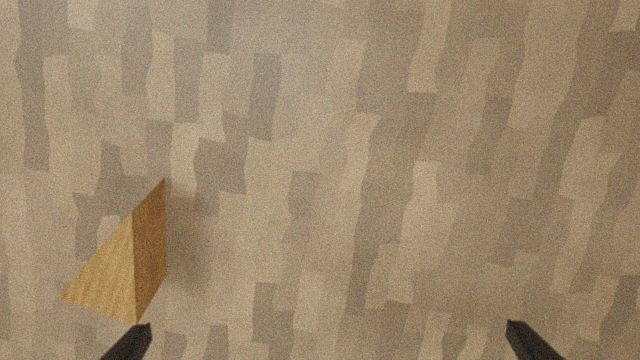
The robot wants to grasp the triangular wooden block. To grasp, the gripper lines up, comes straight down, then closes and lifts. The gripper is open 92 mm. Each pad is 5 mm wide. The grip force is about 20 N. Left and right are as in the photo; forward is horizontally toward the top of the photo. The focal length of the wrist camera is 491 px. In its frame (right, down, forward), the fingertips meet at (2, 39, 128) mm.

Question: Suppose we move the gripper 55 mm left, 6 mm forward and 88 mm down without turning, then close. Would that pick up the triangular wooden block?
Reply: No

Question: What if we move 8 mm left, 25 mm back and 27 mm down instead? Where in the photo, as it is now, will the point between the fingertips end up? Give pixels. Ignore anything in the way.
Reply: (303, 341)

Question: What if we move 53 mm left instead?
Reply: (126, 328)

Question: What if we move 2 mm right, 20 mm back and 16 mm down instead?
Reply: (334, 351)

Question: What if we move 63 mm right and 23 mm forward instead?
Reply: (587, 249)
